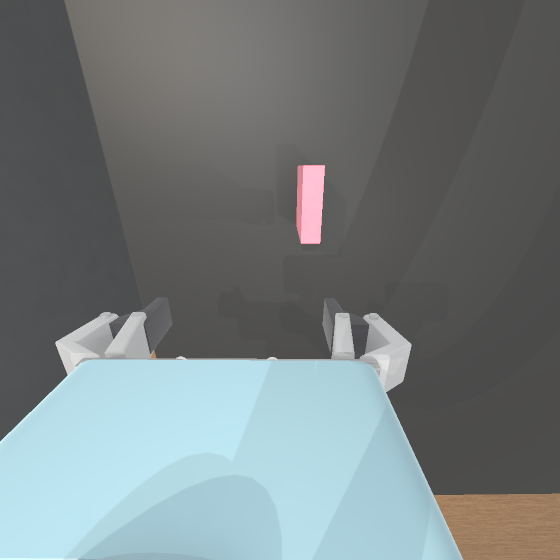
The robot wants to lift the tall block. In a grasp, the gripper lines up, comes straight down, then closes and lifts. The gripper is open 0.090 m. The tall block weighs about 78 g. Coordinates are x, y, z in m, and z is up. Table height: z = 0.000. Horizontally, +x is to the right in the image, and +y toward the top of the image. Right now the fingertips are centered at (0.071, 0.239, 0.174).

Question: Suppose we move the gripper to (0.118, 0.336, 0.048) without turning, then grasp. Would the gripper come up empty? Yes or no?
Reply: Yes
